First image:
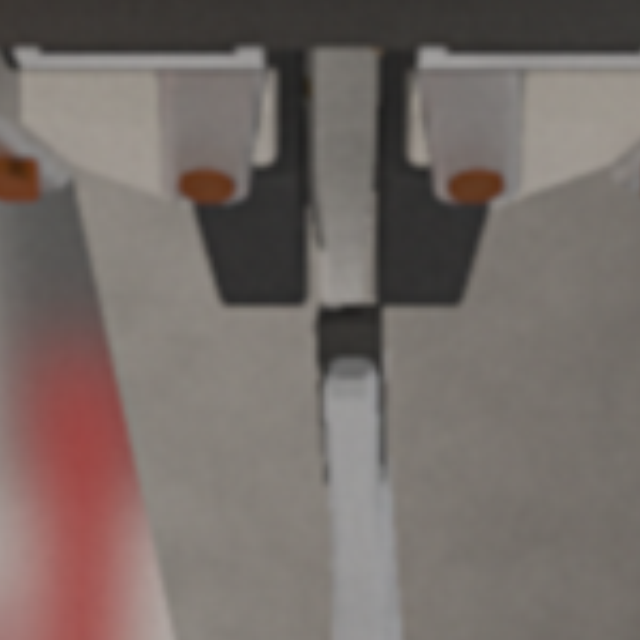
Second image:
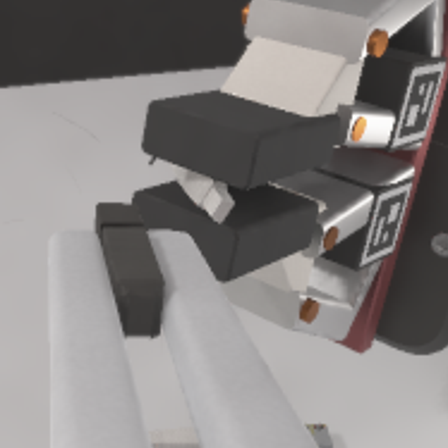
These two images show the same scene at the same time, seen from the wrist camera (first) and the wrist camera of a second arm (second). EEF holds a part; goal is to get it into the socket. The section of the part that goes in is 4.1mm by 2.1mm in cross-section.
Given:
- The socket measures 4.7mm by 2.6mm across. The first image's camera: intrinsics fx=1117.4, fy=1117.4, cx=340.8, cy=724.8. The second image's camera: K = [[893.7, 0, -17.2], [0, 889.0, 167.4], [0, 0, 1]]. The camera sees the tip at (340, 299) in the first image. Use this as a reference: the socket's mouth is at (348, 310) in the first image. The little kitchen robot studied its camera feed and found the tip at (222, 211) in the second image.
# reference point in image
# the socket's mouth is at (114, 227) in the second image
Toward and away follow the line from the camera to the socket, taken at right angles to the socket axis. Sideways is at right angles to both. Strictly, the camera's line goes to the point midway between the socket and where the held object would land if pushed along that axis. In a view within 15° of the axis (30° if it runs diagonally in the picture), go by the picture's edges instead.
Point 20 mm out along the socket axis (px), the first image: (340, 132)
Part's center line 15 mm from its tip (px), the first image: (340, 146)
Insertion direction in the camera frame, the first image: [0.05, 0.73, 0.68]
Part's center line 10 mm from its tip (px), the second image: (207, 188)
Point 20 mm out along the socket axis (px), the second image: (99, 174)
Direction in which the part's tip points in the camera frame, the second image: [-0.01, 0.33, -0.94]
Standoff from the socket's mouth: 8.5 mm
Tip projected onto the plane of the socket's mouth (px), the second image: (236, 235)
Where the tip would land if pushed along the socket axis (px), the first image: (344, 376)

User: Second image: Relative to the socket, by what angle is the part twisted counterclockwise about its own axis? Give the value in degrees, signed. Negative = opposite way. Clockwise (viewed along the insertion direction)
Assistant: +28

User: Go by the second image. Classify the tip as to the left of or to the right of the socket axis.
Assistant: Right

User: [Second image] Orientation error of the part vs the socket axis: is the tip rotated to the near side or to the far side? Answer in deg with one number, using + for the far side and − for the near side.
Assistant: -3

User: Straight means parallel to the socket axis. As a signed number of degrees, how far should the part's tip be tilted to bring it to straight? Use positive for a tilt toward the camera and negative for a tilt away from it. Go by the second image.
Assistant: -3°

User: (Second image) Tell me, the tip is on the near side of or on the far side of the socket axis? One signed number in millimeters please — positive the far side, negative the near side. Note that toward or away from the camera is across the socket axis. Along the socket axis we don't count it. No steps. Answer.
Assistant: +8.7

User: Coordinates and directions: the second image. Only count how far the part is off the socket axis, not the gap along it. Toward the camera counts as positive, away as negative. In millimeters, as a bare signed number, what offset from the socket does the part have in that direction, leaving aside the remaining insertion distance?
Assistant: -8.7

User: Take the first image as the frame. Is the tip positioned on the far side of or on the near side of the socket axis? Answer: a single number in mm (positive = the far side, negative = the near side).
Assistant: -17.7

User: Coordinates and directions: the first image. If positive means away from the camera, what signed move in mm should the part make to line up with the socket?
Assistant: +17.7 mm
